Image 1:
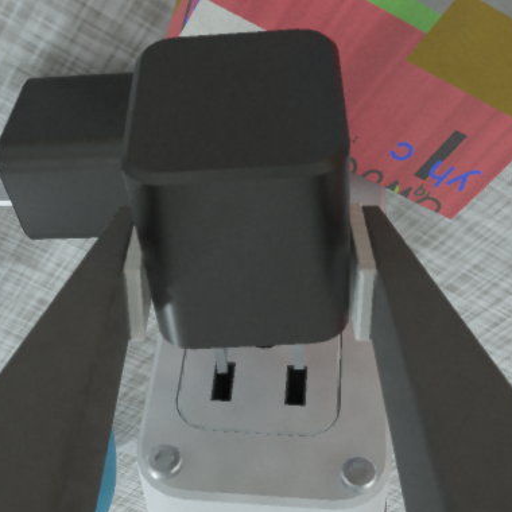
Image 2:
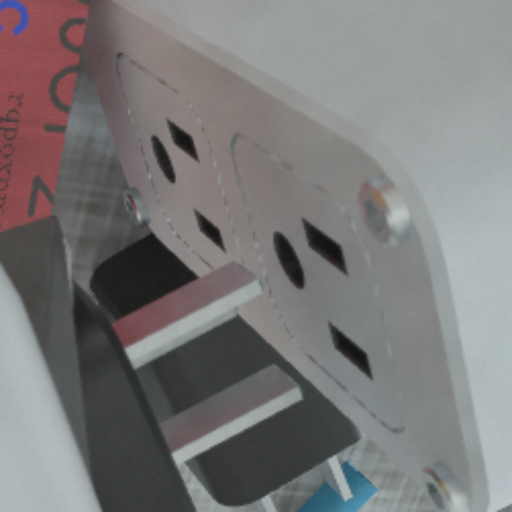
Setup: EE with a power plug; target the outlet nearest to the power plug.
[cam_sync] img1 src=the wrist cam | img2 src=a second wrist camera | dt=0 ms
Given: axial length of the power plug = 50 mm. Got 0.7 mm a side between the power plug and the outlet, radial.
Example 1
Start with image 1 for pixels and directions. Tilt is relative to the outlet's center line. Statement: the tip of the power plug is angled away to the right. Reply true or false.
true

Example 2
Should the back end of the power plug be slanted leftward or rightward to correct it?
It should be slanted rightward.

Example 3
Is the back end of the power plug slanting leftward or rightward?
It slants leftward.

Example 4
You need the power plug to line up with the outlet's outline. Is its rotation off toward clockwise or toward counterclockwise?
It's off toward counterclockwise.

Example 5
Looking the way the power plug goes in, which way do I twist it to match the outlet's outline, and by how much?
Clockwise, 5.2°

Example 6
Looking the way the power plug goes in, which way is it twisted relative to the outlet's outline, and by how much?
Counterclockwise, 5.2°
